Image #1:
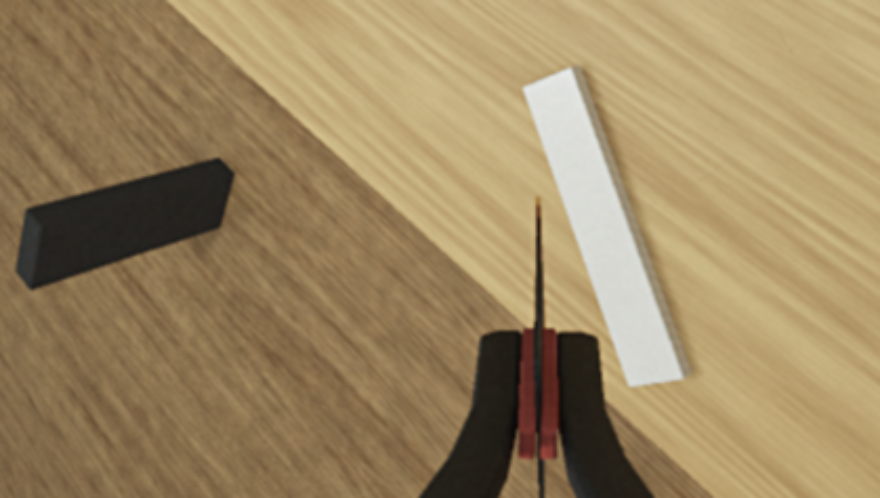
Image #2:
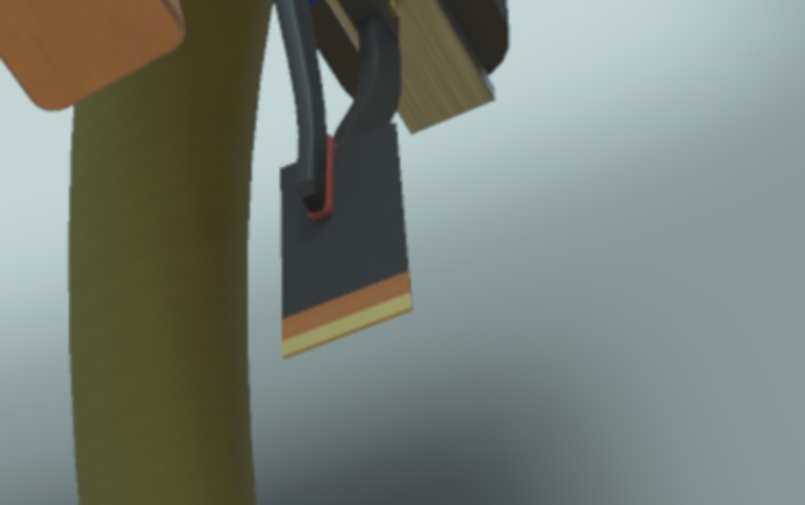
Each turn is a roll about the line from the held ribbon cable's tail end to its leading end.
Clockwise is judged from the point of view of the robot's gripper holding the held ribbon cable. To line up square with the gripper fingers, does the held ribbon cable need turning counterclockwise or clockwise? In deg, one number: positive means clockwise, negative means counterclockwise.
3
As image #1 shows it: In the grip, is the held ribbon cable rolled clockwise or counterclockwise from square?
counterclockwise
